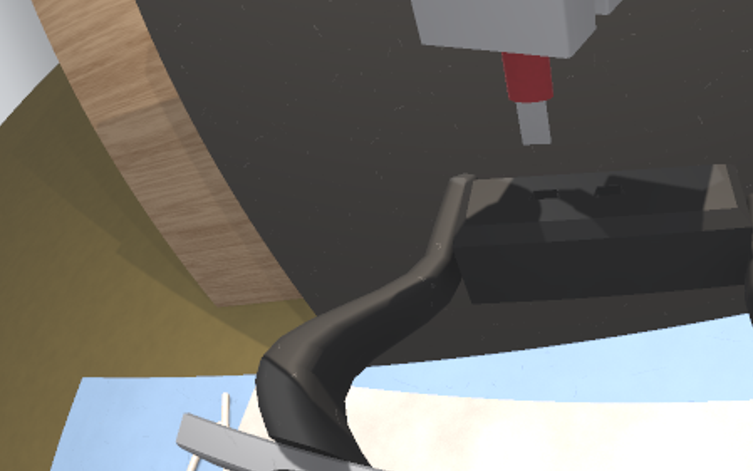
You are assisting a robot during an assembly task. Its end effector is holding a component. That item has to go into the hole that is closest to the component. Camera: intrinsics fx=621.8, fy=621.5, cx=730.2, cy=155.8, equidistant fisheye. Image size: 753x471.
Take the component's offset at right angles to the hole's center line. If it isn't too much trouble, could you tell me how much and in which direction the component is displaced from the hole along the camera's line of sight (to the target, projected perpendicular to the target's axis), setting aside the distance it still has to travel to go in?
3.1 mm away from the camera
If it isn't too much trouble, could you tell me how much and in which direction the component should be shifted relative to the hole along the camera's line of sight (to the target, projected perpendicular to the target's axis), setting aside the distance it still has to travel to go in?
3.1 mm toward the camera
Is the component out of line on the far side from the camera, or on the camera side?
On the far side from the camera, 3.1 mm.
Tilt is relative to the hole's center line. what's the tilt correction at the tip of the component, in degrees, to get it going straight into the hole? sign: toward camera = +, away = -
+3°
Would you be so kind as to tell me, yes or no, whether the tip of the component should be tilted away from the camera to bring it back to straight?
No
